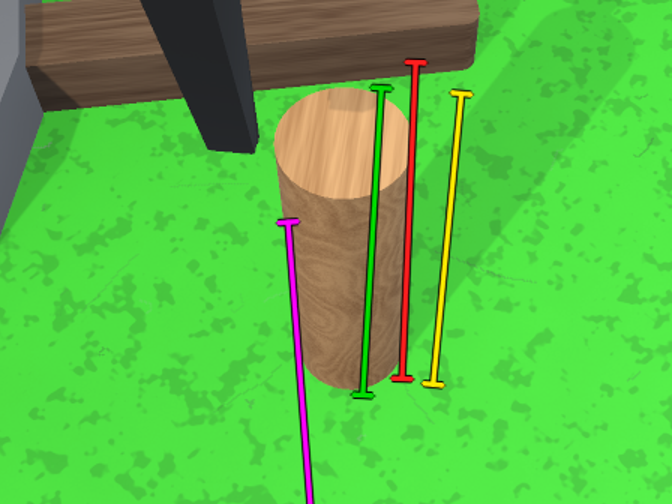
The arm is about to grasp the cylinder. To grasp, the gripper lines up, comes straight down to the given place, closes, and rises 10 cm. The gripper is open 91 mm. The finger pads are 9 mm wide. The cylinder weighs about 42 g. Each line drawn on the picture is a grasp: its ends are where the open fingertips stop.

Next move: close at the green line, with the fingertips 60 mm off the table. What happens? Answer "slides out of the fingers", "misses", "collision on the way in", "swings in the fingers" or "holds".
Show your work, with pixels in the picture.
Open fingertips: (362, 395) and (381, 88)
Way in: clear.
The fingers overlap it by 35 mm from their tips.
Width at the pads: 29 mm
Once gripped, the pads press on it about 10° from head-on.
Weight: about 42 g
Center of mass: (347, 256), 6 mm horizontally from the middle of where it's gripped
The pads can hold that.
Answer: holds
